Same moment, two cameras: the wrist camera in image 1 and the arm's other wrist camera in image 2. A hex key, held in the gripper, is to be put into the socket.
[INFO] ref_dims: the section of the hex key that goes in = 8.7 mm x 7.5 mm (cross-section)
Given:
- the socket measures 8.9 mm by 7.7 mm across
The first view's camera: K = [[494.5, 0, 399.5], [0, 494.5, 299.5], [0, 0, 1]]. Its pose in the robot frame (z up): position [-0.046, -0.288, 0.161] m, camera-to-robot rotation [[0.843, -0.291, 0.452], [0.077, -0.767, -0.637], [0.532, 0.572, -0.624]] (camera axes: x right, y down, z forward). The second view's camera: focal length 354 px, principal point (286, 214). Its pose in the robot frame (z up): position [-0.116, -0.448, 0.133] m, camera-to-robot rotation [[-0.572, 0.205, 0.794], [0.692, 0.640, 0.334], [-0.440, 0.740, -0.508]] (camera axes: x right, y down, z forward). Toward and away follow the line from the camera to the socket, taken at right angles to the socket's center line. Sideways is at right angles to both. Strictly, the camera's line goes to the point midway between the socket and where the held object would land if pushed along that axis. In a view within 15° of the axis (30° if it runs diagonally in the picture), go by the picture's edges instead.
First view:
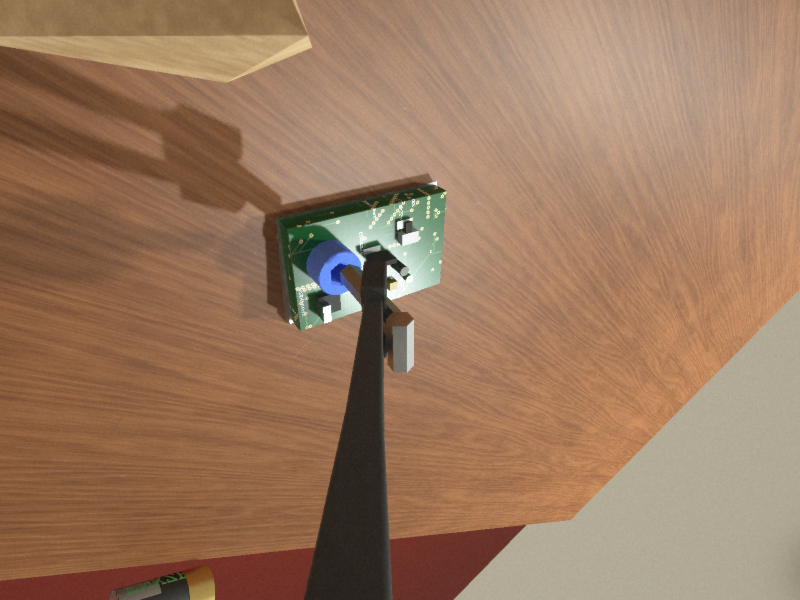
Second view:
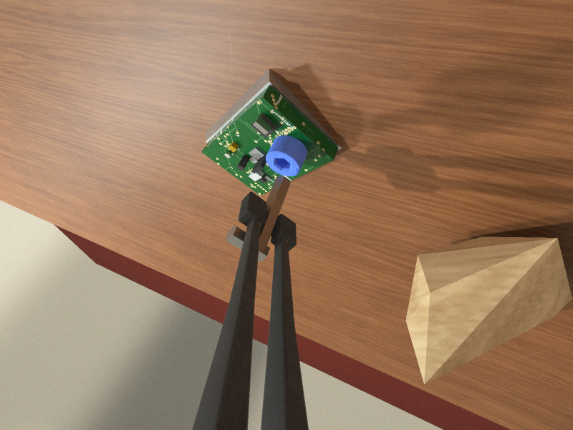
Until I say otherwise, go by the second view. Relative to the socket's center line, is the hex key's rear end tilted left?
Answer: no
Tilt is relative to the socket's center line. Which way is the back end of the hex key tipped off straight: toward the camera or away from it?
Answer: The back end is tipped toward the camera.
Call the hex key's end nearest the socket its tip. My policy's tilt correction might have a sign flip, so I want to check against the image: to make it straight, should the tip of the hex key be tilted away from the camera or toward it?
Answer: The tip should be tilted toward the camera.
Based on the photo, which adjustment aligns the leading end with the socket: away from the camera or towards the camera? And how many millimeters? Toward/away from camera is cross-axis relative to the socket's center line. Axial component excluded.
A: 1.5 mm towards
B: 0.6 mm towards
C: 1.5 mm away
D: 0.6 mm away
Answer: A
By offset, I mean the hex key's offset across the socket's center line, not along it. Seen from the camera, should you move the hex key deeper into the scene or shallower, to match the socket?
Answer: Shallower
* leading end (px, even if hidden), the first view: (349, 273)
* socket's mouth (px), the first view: (340, 274)
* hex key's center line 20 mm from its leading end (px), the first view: (372, 299)
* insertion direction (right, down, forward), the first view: [-0.54, -0.48, 0.69]
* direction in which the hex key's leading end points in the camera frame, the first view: [-0.47, -0.48, 0.74]
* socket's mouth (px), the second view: (282, 164)
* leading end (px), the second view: (283, 180)
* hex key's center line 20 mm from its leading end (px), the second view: (271, 212)
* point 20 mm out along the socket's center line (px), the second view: (267, 195)
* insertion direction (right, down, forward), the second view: [0.36, -0.81, 0.47]
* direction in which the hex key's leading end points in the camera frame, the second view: [0.29, -0.80, 0.52]
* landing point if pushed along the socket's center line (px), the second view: (288, 169)
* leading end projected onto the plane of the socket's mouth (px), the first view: (340, 264)
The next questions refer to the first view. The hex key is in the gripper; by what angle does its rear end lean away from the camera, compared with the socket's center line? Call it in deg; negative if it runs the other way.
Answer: -4
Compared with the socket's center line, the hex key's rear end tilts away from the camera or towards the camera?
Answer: towards
